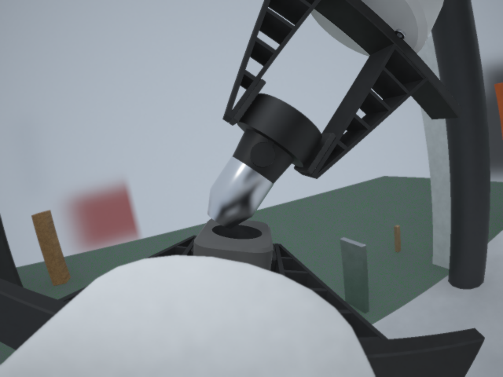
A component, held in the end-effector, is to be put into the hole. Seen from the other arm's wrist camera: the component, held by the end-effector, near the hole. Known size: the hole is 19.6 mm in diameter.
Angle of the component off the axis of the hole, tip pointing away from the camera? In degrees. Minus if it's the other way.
-3.9
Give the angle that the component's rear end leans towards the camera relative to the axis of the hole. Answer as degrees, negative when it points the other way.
-3.9
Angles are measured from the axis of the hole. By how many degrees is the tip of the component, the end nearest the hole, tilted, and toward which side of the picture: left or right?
28.8° to the left
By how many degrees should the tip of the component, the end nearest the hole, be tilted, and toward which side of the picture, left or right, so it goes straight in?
28.8° to the right
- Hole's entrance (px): (237, 231)
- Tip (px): (219, 220)
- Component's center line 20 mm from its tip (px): (248, 176)
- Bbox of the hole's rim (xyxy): [211, 224, 261, 239]
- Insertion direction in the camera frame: [-0.09, 0.98, 0.15]
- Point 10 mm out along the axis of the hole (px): (239, 206)
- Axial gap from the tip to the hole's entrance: 4.0 mm
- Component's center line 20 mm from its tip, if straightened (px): (223, 168)
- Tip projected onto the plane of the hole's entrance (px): (218, 230)
